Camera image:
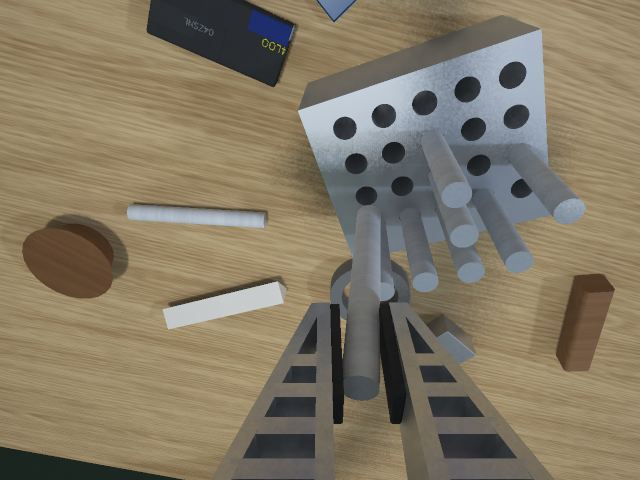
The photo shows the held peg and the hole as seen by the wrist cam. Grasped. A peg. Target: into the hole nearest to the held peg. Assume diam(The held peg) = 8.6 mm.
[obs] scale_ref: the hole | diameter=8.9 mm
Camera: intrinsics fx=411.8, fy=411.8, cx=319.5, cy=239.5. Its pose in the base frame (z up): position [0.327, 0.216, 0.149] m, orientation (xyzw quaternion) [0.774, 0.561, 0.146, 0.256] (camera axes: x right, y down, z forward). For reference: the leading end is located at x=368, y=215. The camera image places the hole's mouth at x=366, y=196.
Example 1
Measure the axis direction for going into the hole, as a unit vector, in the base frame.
[0.00, 0.00, -1.00]
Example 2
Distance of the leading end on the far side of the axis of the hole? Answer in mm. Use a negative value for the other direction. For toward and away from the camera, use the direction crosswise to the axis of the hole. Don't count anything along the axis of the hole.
-3.2
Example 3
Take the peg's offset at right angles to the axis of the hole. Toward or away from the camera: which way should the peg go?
Away from the camera
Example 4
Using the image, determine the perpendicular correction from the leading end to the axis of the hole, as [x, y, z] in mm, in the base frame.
[3.1, -1.1, 0.0]
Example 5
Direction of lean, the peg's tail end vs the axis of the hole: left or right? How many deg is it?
left, 4 deg
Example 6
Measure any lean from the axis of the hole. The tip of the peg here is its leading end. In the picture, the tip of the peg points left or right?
right
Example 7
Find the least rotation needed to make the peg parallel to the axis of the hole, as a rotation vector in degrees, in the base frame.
[-3, 1, 0]
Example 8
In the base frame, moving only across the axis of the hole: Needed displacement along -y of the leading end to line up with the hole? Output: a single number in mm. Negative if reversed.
1.1
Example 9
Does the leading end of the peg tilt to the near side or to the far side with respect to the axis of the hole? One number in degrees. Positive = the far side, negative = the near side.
0
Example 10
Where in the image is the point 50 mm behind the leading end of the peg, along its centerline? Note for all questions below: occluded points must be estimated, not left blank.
x=363, y=311
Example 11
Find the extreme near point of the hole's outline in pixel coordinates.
x=365, y=186
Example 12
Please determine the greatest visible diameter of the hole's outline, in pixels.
22 px
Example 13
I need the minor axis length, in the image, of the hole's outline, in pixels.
19 px
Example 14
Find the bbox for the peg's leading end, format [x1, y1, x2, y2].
[357, 205, 380, 225]
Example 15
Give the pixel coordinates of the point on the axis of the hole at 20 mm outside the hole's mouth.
x=368, y=221
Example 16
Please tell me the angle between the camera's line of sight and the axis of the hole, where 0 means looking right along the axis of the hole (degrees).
28 deg
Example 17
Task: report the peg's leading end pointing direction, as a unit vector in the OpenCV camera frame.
[0.12, -0.56, 0.82]
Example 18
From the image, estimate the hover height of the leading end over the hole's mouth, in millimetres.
21.0 mm
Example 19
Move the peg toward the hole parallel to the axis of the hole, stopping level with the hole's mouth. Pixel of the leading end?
x=367, y=188
